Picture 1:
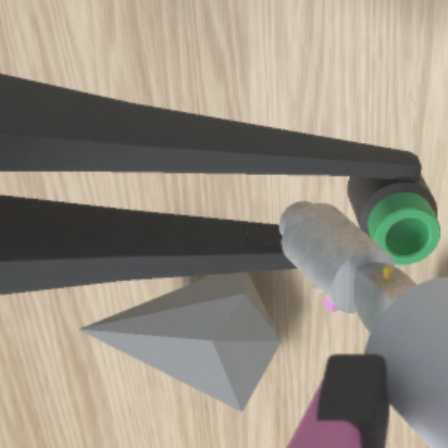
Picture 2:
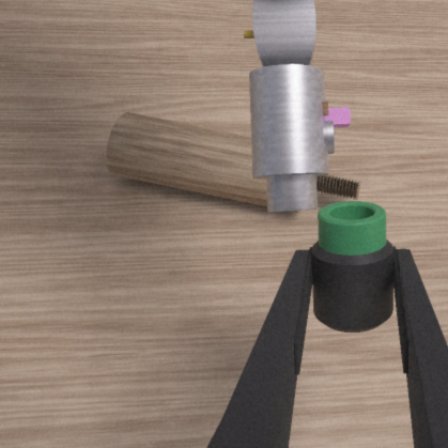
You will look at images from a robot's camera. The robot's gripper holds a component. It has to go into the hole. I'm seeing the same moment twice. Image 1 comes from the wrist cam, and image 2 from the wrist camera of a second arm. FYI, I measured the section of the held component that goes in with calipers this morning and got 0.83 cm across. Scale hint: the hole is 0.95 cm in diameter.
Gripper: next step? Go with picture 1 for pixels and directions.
Swing the component's rear end 19° left and 6° toward the camera, pivoting on its leading end. Shift the component 19 mm right and 20 mm away from the camera. Then guide it straight in.
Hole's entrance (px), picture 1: (408, 237)
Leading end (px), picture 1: (298, 219)
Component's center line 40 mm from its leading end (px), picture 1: (418, 332)
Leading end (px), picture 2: (292, 210)
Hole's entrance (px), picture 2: (351, 211)
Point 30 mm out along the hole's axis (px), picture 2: (349, 70)
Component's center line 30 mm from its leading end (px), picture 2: (285, 36)
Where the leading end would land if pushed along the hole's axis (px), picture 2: (294, 263)
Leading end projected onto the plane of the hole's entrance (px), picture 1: (291, 194)

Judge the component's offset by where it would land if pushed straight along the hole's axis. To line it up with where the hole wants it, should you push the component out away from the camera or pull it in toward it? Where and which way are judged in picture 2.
Push out

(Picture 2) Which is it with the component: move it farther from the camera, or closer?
Move it farther from the camera, 25 mm.

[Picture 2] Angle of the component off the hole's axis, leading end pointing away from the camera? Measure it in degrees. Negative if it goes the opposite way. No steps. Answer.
-20

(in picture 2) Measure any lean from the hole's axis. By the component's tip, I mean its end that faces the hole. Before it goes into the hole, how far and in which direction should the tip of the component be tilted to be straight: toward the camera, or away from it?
20° away from the camera
